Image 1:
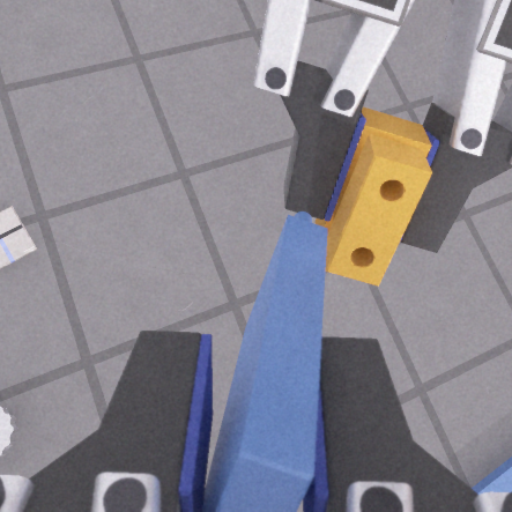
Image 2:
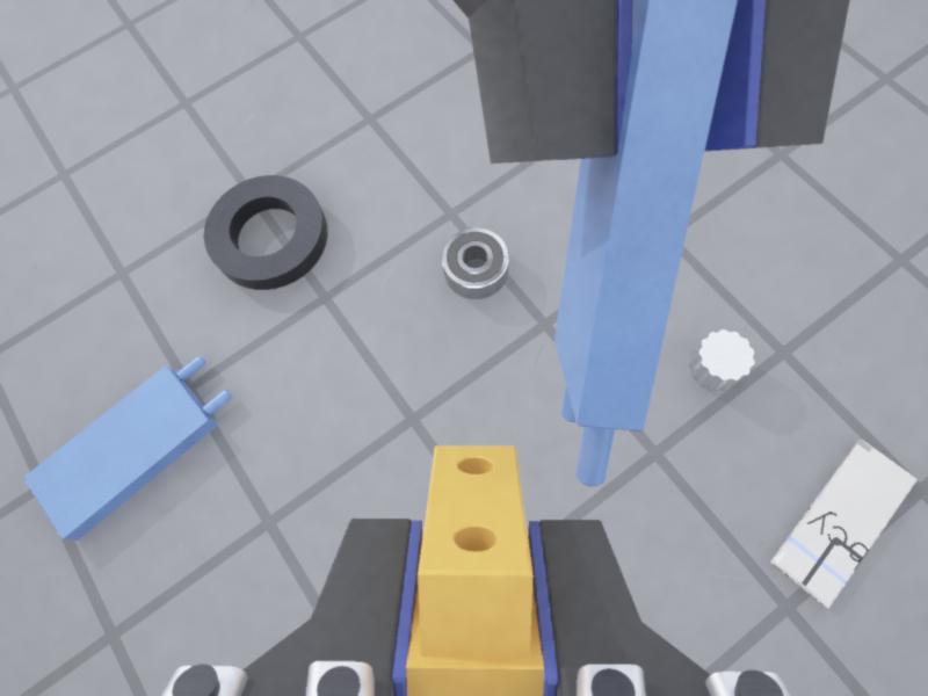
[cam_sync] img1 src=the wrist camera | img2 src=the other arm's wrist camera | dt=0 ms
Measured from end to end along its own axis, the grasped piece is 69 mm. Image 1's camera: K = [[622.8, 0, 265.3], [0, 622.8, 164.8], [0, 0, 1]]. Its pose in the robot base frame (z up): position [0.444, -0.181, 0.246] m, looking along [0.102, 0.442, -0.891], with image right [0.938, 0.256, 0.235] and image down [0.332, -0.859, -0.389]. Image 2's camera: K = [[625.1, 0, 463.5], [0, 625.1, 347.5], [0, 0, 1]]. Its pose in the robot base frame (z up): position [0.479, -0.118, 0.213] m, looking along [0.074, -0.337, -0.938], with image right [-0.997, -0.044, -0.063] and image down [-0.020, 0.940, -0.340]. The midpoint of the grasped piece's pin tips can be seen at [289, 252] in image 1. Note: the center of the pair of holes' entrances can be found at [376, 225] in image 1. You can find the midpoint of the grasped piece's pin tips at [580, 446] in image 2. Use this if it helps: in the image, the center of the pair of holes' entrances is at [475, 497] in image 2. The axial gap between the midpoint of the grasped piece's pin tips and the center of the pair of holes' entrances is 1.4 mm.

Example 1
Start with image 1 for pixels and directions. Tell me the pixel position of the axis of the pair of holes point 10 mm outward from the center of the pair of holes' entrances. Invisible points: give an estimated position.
[382, 251]
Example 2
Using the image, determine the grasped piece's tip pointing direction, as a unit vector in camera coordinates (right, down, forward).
[0.12, -0.35, 0.93]
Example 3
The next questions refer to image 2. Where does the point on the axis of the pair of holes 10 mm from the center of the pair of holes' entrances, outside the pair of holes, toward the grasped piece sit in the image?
[475, 428]
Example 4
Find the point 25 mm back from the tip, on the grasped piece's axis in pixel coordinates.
[609, 284]
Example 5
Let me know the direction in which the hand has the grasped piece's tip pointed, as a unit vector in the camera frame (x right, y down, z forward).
[-0.08, 0.92, 0.38]
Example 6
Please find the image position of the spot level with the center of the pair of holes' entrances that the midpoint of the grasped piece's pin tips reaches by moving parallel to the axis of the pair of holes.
[580, 455]
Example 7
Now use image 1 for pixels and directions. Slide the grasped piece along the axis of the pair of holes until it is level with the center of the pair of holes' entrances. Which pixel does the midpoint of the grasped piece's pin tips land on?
[289, 249]
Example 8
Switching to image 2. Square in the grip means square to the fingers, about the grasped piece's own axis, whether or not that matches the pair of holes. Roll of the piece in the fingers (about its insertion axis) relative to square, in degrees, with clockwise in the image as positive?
16°
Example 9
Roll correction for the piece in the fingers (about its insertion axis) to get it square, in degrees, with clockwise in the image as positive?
-16°
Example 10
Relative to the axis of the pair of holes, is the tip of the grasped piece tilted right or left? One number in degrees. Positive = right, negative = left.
-5
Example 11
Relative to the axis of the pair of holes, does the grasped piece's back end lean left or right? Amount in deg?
5° right
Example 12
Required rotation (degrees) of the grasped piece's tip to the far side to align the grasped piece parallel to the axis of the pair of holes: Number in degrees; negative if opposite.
-3
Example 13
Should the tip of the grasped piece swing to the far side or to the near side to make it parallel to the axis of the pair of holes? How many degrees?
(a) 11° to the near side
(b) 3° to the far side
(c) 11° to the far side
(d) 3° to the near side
d
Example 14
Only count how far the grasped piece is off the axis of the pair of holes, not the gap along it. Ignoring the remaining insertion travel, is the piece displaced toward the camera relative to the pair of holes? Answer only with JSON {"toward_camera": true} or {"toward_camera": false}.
{"toward_camera": false}
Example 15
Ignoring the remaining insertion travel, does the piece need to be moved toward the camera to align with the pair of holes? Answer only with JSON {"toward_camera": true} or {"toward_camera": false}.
{"toward_camera": true}
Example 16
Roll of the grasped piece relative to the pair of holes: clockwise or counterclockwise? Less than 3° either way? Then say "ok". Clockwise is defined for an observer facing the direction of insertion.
ok
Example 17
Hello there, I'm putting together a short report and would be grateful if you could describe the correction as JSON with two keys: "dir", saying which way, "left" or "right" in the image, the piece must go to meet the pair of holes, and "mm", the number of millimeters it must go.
{"dir": "left", "mm": 14}
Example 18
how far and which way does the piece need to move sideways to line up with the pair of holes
14 mm left
